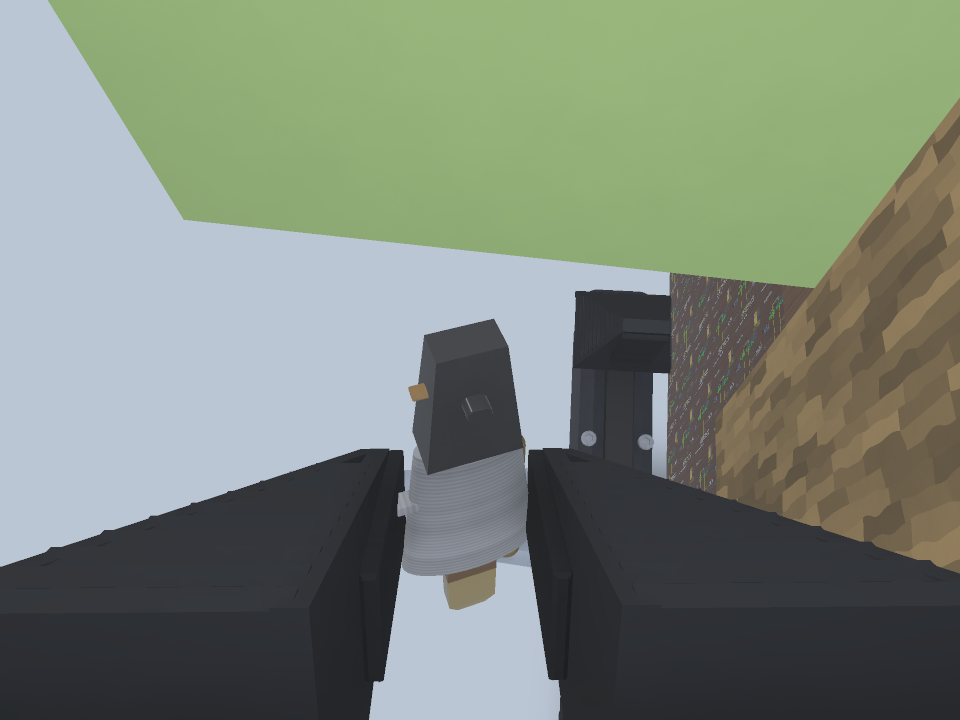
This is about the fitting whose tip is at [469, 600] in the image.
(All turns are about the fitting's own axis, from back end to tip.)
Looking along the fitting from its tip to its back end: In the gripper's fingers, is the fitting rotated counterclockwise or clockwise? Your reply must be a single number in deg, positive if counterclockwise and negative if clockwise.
-18
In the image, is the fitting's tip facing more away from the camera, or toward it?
Away
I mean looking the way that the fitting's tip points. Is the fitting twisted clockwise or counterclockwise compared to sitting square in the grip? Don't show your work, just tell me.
Counterclockwise
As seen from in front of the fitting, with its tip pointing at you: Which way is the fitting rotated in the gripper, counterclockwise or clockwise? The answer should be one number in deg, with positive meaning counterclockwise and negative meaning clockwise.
-18
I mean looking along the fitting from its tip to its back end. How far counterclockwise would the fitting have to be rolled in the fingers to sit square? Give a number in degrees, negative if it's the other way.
18
